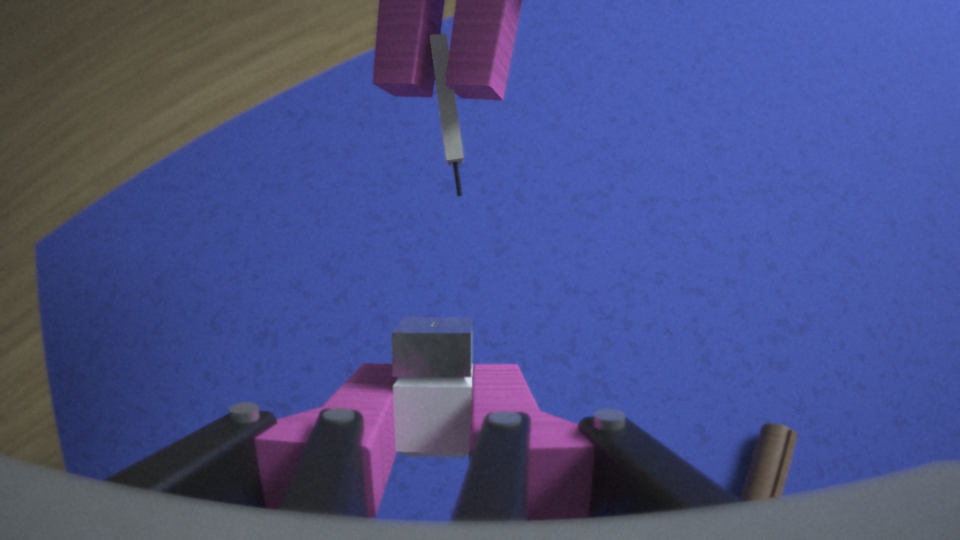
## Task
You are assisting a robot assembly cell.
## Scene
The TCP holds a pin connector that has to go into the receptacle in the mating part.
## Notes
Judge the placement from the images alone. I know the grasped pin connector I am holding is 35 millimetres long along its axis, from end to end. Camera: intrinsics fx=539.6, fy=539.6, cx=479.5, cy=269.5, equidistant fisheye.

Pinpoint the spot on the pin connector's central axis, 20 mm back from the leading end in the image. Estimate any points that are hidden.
(446, 102)
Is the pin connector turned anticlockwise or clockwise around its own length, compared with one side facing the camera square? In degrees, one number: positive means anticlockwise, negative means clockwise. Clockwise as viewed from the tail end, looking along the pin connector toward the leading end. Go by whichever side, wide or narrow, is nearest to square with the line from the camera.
+2
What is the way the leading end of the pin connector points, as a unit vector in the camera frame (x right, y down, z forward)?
[0.14, 0.99, 0.05]
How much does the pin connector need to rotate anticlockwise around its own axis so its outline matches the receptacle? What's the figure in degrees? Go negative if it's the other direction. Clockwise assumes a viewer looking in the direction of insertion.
-3
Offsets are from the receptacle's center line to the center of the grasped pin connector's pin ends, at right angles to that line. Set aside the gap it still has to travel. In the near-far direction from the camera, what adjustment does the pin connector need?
Move it nearer the camera.
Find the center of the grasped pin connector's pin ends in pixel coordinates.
(459, 195)
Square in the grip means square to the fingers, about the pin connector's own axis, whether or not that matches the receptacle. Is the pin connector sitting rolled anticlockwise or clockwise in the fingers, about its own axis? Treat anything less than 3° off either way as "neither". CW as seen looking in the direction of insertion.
anticlockwise
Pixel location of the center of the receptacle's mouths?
(434, 324)
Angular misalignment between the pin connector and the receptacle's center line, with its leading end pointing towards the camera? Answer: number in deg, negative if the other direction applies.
+2
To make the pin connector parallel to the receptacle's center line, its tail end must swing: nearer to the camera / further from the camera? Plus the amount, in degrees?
2° nearer
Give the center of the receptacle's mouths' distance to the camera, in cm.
10.1 cm
